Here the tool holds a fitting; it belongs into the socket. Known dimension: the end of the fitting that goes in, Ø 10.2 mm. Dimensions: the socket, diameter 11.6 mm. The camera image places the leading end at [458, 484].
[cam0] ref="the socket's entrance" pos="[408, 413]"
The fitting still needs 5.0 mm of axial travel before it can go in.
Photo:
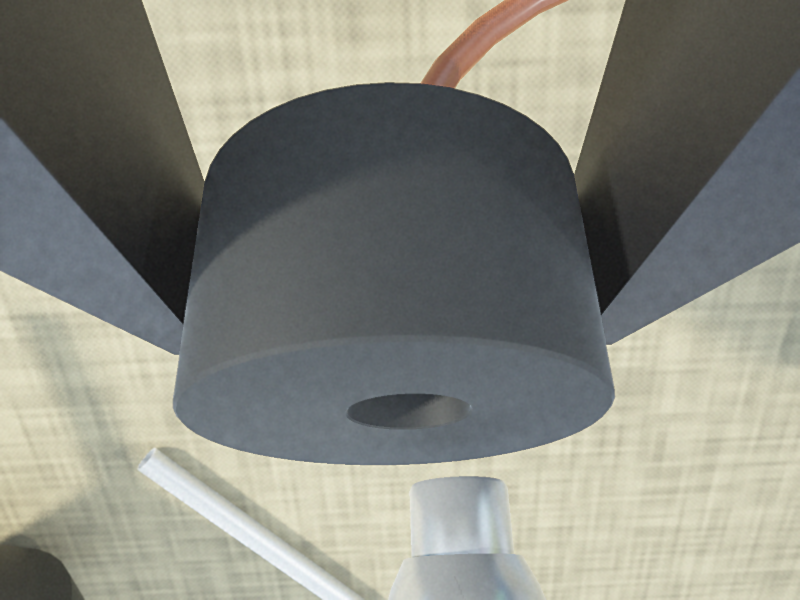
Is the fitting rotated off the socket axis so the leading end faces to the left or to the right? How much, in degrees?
0°
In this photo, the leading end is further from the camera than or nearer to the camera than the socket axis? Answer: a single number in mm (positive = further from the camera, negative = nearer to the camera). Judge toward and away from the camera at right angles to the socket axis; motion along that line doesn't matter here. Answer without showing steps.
10.0
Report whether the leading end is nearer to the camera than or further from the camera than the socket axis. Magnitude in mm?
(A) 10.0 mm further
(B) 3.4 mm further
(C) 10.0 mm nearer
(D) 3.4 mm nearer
A
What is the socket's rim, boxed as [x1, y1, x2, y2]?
[347, 394, 470, 429]
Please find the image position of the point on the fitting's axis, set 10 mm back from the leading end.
[464, 590]
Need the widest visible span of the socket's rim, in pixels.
123
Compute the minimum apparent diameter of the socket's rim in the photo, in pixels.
35
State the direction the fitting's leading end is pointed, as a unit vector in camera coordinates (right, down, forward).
[-0.02, -0.89, 0.45]
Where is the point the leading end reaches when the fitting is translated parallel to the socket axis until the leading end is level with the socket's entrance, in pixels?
[454, 437]
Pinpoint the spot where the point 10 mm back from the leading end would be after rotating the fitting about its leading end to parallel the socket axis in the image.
[464, 590]
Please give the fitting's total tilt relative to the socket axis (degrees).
0
